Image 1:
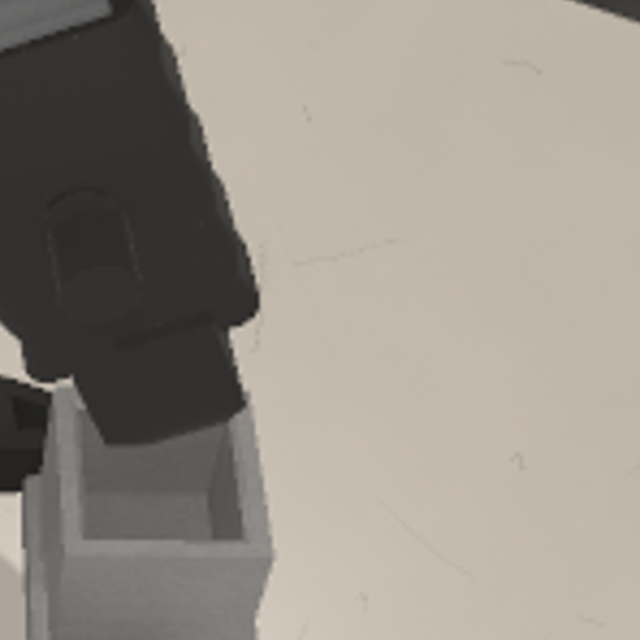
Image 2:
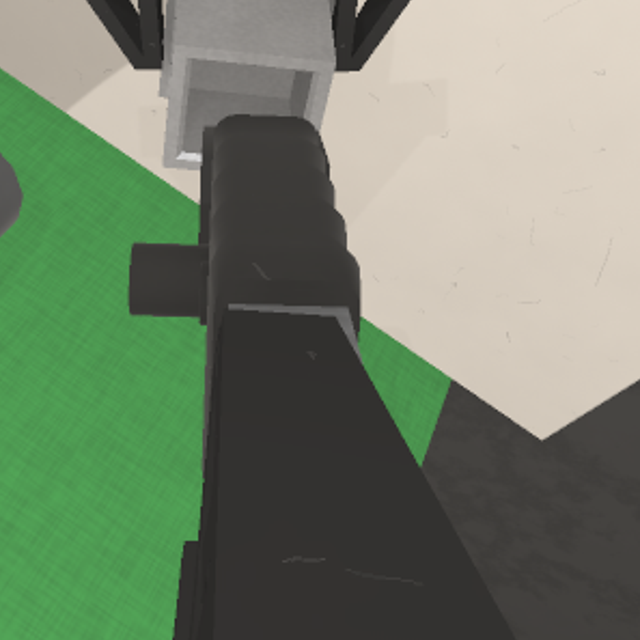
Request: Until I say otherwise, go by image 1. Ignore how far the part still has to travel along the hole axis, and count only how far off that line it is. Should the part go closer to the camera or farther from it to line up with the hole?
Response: Closer
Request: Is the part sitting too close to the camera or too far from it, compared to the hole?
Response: Too far
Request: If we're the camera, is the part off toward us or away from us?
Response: away from us
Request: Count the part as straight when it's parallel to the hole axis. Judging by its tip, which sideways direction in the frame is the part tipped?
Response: Right
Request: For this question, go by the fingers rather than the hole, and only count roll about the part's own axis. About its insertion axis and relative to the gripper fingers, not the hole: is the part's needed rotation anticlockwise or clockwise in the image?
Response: clockwise
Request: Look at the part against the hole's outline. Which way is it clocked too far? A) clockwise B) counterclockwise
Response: B
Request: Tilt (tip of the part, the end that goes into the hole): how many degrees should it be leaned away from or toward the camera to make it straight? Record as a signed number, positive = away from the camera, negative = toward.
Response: -8°
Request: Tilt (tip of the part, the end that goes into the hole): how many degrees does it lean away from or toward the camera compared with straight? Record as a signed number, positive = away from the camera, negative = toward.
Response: 8°
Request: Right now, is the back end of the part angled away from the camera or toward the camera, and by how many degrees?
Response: Toward the camera, 8 degrees
